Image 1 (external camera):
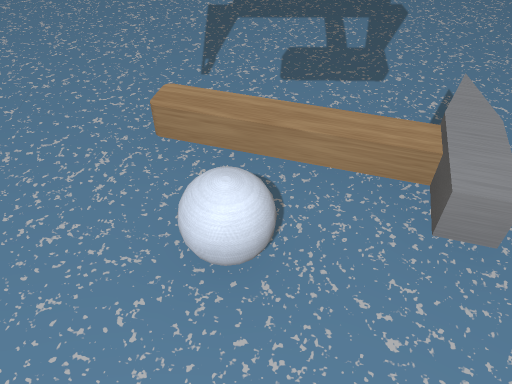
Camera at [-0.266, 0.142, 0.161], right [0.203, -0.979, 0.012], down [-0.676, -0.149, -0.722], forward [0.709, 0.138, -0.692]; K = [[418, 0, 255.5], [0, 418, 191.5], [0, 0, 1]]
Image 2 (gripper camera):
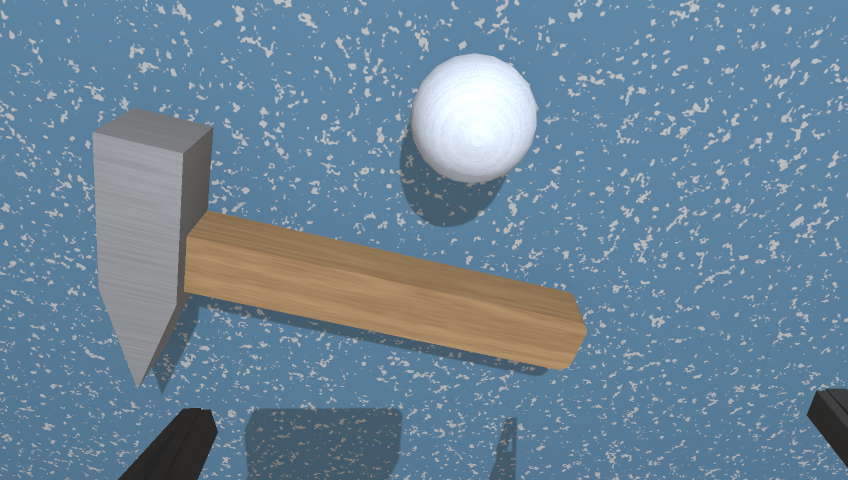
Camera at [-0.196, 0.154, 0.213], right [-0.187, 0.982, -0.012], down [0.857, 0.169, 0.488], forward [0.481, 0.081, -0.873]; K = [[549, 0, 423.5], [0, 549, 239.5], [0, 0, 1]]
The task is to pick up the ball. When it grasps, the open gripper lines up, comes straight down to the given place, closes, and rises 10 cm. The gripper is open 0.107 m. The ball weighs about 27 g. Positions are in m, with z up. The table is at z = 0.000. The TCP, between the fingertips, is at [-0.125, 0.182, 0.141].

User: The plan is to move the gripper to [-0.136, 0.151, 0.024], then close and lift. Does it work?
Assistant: Yes.

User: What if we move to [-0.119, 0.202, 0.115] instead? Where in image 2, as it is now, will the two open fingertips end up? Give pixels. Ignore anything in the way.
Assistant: [342, 362] and [811, 346]

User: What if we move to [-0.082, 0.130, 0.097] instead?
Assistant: [82, 377] and [459, 365]
